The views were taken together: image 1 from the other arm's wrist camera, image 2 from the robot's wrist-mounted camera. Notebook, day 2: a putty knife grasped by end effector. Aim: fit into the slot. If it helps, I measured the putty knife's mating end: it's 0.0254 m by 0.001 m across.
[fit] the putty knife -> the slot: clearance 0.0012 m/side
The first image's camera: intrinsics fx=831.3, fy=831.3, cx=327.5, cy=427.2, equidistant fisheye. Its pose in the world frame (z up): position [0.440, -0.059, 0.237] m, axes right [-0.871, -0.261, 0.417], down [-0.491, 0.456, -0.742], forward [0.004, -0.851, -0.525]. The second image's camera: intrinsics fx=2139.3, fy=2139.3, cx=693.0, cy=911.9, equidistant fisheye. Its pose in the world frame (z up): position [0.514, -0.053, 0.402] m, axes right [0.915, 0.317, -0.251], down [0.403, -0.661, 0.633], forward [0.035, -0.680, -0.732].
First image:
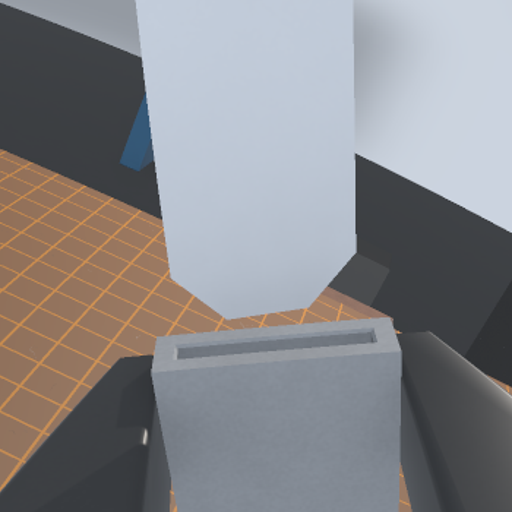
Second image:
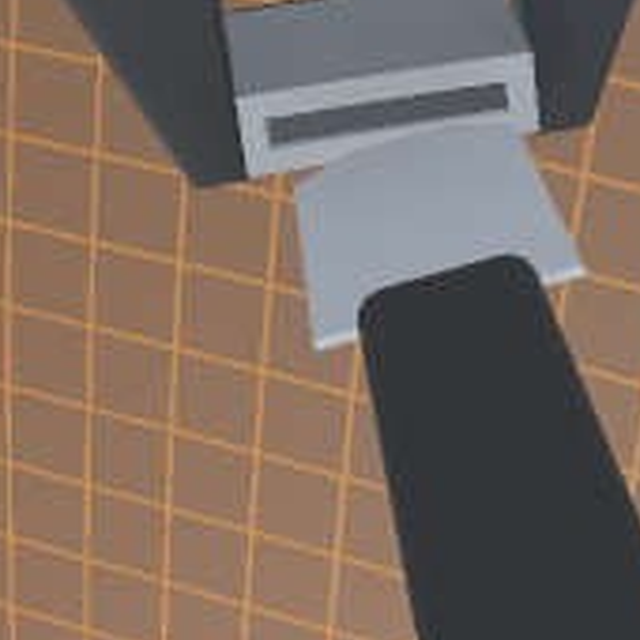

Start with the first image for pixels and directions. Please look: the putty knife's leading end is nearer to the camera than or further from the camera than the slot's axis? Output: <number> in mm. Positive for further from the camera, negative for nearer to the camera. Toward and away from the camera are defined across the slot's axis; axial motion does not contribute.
+2.0

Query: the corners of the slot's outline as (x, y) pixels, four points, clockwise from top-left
(177, 345), (370, 329), (374, 341), (176, 358)

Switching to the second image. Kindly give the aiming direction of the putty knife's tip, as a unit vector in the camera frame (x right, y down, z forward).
[-0.20, -0.59, 0.78]

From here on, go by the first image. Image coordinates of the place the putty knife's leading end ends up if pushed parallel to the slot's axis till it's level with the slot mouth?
(269, 336)

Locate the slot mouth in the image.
(274, 343)

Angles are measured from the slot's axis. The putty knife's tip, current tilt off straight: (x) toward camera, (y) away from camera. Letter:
y

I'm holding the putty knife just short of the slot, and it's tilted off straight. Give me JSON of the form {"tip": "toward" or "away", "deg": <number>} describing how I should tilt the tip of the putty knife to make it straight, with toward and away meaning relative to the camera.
{"tip": "toward", "deg": 4}

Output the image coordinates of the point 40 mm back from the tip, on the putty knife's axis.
(247, 30)

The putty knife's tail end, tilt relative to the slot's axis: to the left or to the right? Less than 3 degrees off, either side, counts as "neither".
neither

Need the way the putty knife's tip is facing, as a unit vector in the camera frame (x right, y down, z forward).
[0.02, 0.77, 0.64]

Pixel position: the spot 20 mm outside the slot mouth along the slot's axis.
(264, 210)

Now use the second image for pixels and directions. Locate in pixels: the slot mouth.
(389, 113)

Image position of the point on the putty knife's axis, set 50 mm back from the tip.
(442, 284)

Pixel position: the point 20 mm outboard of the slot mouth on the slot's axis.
(405, 173)

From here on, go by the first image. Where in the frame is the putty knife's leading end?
(267, 312)

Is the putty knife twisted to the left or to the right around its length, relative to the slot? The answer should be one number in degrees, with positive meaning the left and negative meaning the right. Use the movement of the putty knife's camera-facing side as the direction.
-7

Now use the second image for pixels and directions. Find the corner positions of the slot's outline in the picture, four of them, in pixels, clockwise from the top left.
(267, 119), (506, 82), (509, 109), (272, 146)

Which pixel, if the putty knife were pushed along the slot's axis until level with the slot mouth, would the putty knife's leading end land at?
(396, 128)

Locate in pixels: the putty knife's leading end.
(399, 139)
